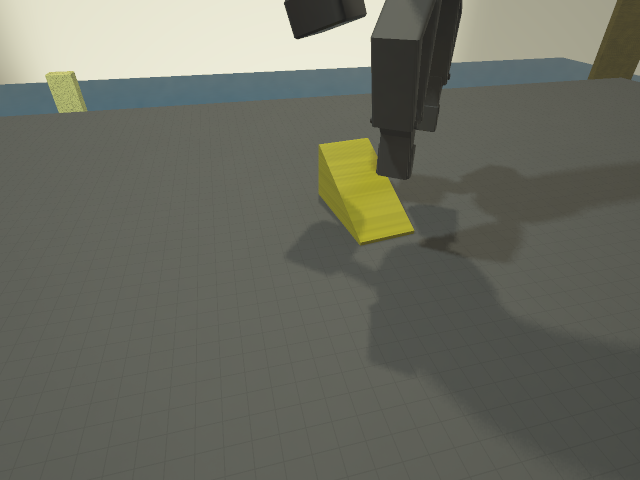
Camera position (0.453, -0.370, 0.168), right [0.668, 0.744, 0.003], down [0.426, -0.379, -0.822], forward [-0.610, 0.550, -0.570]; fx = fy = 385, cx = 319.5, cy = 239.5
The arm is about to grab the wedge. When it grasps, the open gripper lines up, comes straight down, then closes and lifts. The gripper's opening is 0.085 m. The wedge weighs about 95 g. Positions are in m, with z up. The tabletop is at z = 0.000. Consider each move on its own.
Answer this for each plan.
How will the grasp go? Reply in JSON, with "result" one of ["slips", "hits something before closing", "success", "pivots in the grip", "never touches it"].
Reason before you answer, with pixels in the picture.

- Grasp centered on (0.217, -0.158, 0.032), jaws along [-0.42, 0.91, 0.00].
Open fingertips: (299, 181) and (337, 145)
Their height above the table: 0.032 m
Way in: clear.
The fingers overlap it by 0.015 m from their tips.
They meet a corner or a slope.
That's too steep for friction to hold.
Answer: {"result": "slips"}

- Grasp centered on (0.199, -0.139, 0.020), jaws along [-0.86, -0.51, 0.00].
Open fingertips: (280, 157) and (365, 168)
Their height above the table: 0.020 m
Way in: a finger hits the wedge at (369, 140).
Answer: {"result": "hits something before closing"}
